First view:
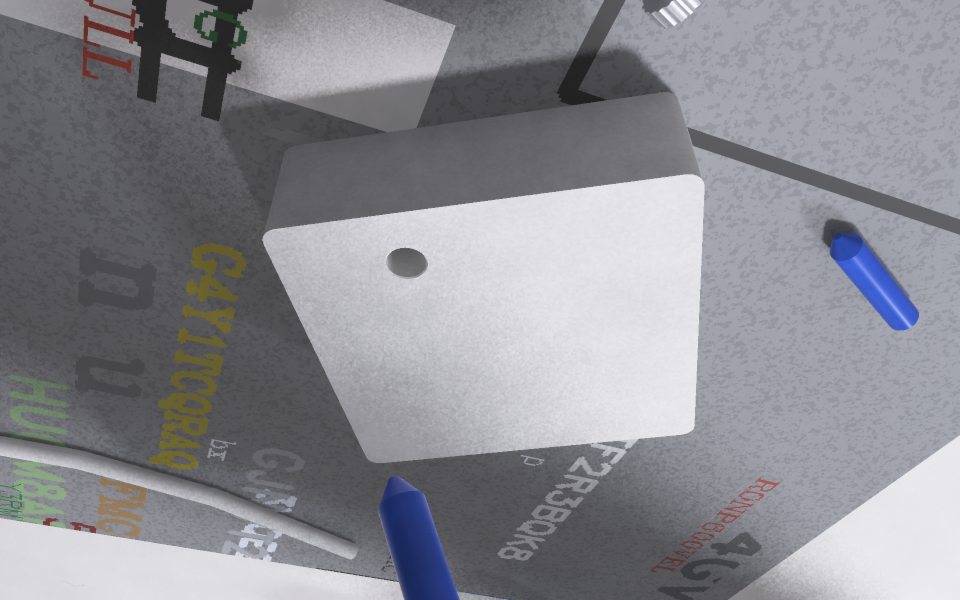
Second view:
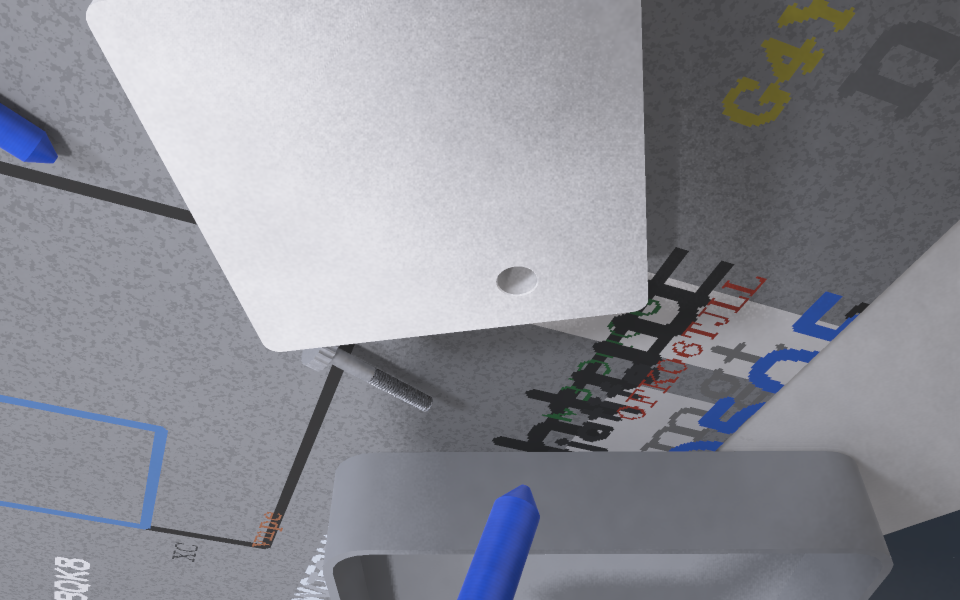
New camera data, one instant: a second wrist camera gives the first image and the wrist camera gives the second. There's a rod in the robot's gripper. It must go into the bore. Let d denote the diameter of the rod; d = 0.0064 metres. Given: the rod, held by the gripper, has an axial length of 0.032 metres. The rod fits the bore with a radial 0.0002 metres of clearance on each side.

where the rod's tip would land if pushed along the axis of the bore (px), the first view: [409, 267]
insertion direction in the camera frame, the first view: [0.00, -0.73, 0.68]
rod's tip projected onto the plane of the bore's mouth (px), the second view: [514, 277]
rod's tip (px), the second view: [525, 488]

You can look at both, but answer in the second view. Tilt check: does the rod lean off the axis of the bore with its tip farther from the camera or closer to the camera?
farther

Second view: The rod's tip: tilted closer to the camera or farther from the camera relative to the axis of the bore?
farther
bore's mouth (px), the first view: [406, 263]
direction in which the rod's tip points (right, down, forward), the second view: [0.33, -0.64, 0.69]
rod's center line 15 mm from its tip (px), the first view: [426, 583]
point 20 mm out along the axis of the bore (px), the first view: [398, 356]

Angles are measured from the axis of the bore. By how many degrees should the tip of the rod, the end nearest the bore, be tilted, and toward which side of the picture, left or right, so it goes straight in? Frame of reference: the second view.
19° to the left

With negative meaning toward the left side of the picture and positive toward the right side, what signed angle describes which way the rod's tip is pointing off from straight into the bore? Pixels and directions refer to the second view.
+19°
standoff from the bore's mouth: 40.5 mm
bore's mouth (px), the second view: [517, 281]

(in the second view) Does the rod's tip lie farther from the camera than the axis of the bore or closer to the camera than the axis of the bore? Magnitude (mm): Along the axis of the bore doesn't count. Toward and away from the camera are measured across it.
closer, 1.0 mm

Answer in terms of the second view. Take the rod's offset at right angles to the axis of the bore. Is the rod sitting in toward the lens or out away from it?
in
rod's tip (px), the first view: [393, 479]

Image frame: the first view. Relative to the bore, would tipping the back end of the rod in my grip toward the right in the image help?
No

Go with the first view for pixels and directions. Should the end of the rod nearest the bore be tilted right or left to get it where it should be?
right
